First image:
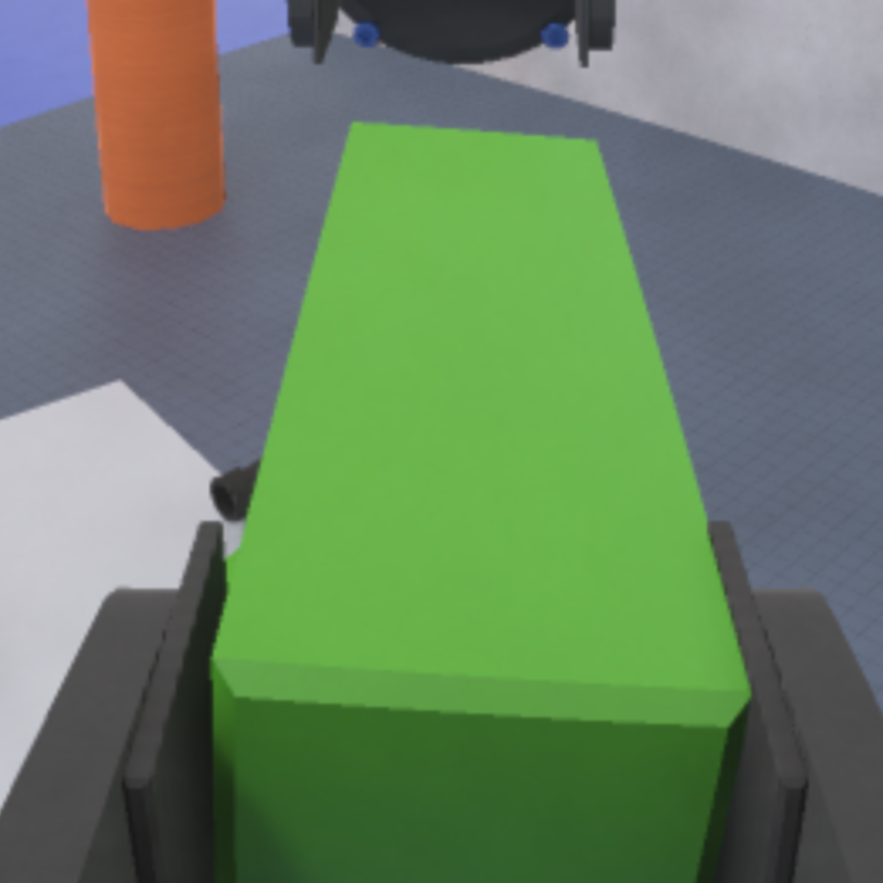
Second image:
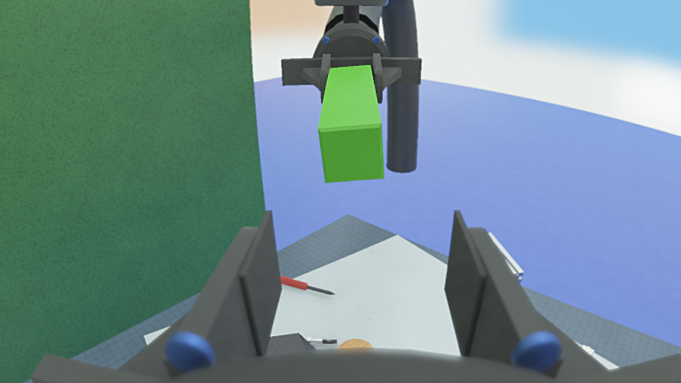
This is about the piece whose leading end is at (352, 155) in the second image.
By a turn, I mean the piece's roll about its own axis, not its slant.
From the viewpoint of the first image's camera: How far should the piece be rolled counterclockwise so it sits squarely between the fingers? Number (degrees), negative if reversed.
4

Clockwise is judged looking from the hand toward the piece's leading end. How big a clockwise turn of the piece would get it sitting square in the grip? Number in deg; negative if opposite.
-4

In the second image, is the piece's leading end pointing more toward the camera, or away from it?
Toward
